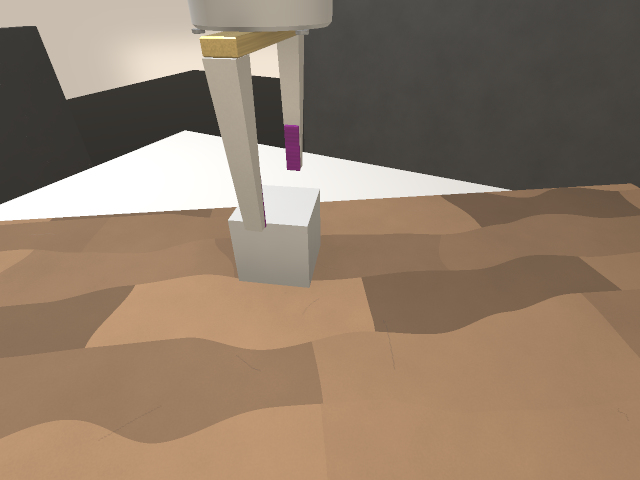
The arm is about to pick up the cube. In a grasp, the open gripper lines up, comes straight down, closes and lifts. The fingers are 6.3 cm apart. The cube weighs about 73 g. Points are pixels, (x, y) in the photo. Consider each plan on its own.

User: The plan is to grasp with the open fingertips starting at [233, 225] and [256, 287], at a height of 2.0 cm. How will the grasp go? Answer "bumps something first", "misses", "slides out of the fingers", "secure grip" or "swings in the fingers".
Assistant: slides out of the fingers

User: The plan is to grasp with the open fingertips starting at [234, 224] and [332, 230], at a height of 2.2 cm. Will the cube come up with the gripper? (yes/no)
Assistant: yes

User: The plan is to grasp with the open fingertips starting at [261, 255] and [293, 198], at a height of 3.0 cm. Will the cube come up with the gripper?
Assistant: Yes

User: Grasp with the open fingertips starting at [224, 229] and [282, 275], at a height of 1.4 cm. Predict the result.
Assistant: It slips out as the fingers close.

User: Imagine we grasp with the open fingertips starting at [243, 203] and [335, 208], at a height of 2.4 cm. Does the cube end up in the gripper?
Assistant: No

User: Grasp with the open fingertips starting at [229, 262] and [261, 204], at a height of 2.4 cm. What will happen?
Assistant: It's held firmly, and lifts cleanly.

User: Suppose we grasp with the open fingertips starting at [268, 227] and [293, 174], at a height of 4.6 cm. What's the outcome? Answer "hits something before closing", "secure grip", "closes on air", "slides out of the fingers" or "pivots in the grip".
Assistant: closes on air
